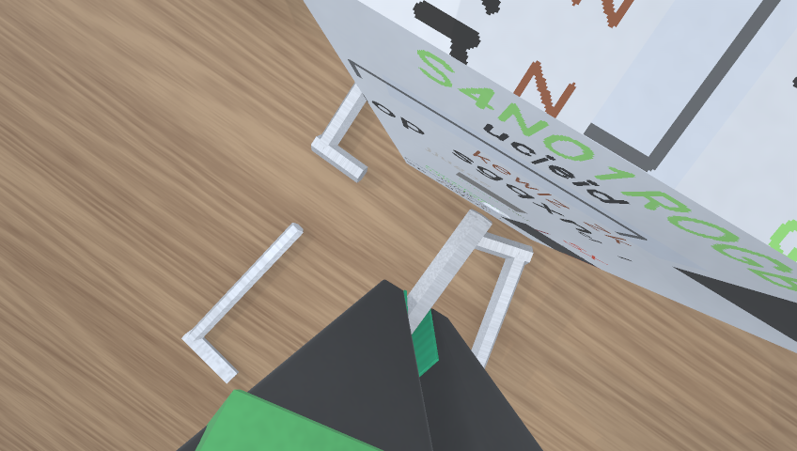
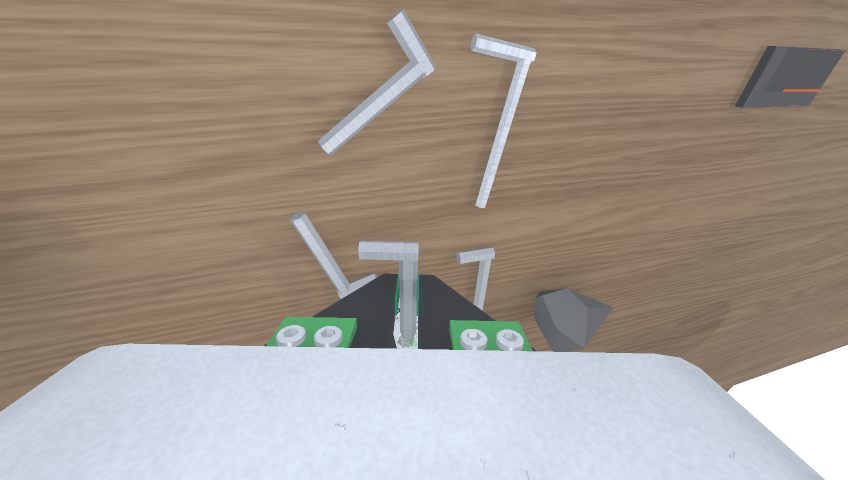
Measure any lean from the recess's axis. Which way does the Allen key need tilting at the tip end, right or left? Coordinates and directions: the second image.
Right

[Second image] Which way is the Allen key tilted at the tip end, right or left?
Left

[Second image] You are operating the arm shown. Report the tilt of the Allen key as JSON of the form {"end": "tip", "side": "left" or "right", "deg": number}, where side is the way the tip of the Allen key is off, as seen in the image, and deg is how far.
{"end": "tip", "side": "left", "deg": 4}

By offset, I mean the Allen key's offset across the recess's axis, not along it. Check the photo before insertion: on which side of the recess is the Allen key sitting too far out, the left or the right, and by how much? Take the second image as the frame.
The right, 1 mm

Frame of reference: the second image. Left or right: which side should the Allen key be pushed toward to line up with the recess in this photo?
left

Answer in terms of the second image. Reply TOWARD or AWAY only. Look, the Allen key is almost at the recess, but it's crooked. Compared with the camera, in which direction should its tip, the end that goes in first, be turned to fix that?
TOWARD

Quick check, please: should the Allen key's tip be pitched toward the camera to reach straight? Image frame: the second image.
Yes

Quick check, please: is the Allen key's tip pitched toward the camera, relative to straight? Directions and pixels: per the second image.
No

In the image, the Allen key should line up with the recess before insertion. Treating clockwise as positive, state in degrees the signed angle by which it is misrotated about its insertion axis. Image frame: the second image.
+16°

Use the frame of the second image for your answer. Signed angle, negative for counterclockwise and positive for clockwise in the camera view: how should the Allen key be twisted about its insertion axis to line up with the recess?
-16°

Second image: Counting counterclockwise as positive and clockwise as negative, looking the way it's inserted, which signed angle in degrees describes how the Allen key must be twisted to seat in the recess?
16°
